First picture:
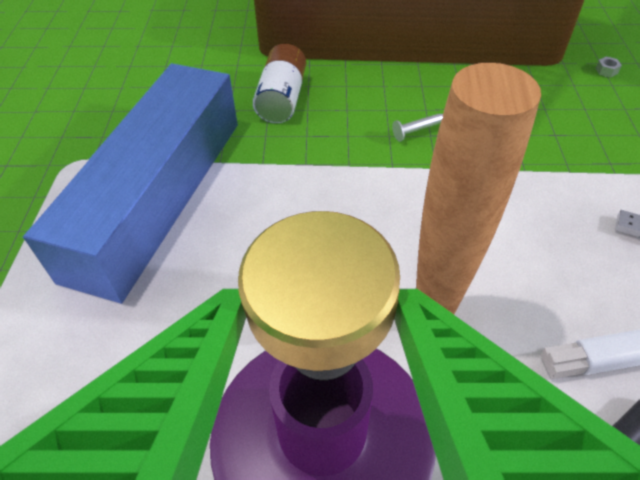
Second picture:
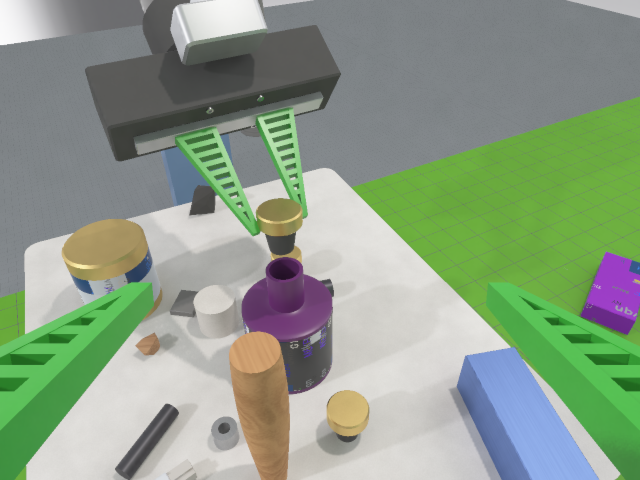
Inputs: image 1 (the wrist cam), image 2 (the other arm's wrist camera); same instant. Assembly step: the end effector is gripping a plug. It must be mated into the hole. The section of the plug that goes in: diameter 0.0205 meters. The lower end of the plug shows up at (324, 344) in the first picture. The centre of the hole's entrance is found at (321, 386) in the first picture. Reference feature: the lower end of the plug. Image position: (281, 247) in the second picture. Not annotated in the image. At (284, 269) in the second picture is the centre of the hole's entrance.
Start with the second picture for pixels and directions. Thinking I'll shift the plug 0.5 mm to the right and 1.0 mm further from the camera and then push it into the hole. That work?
No. Swing the plug's upper end 3 degrees nearer to the camera, pivoting on its lower end. Then make that move, and slide it straight in.
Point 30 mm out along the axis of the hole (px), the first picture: (319, 324)
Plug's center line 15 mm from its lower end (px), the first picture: (321, 310)
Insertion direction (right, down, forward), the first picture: [0.01, 0.63, 0.78]
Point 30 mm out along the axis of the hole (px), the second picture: (281, 234)
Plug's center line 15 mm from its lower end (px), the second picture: (280, 228)
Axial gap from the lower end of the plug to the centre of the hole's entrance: 20.0 mm
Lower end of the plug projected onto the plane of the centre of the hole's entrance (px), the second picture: (283, 270)
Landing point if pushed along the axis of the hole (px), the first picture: (324, 383)
